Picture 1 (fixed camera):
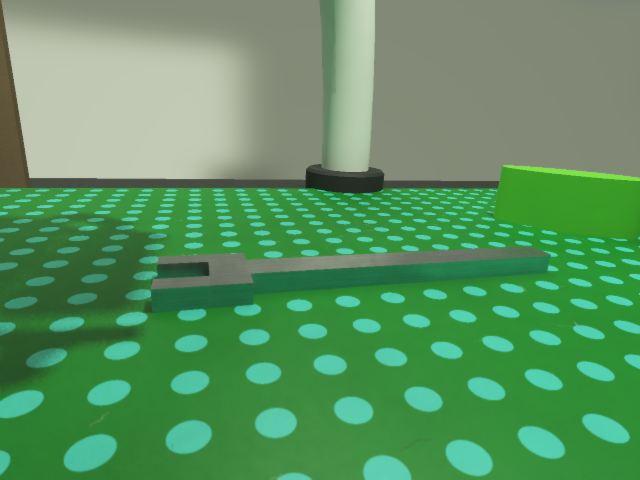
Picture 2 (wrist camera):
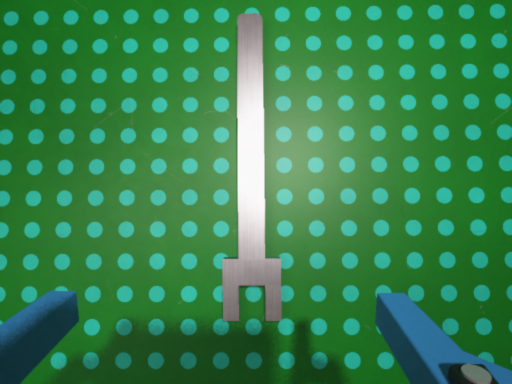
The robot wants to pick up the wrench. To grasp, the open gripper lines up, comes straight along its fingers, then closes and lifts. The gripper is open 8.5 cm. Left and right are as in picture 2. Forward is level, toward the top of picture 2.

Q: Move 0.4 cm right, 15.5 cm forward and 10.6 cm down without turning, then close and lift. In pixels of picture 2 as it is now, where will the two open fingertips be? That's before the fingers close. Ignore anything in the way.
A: (183, 11) and (319, 10)

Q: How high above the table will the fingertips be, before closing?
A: 3.1 cm

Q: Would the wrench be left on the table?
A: Yes

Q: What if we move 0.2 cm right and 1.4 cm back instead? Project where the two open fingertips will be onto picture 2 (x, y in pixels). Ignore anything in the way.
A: (82, 358) and (384, 361)

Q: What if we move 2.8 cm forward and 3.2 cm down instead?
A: (124, 211) and (346, 211)

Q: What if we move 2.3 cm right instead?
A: (159, 306) and (459, 309)
